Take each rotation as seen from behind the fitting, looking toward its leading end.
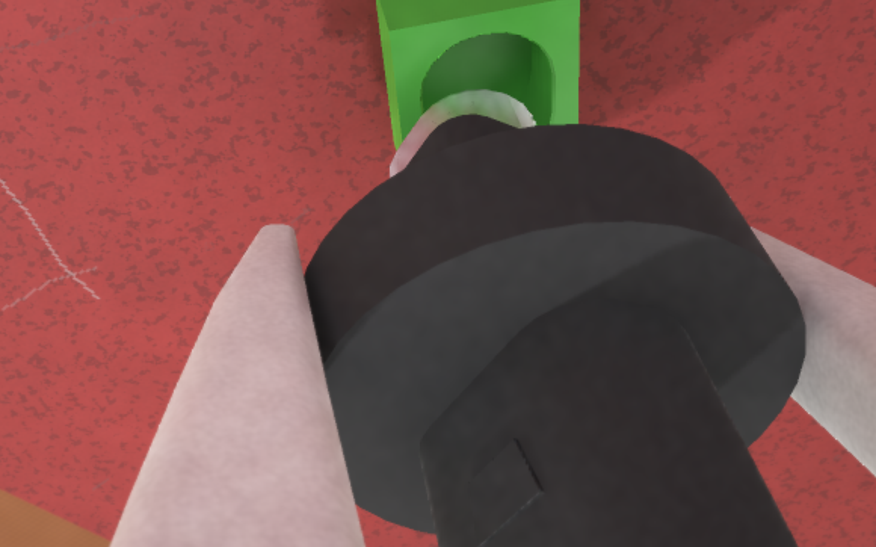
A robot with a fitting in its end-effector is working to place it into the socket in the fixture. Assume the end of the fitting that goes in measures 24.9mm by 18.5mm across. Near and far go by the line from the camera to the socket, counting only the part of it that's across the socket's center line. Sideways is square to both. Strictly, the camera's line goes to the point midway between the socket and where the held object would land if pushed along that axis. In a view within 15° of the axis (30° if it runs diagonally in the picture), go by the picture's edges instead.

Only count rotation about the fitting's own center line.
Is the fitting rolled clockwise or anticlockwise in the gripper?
clockwise
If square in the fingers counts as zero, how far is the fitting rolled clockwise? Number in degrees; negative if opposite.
23
